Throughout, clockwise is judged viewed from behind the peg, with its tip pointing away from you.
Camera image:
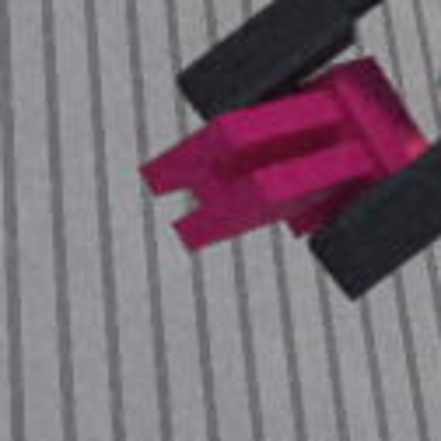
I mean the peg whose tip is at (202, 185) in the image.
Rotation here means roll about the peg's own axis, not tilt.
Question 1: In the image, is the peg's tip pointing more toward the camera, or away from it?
Toward
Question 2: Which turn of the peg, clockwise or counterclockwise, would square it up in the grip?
Clockwise
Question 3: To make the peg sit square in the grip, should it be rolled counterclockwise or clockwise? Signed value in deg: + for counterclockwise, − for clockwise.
-8
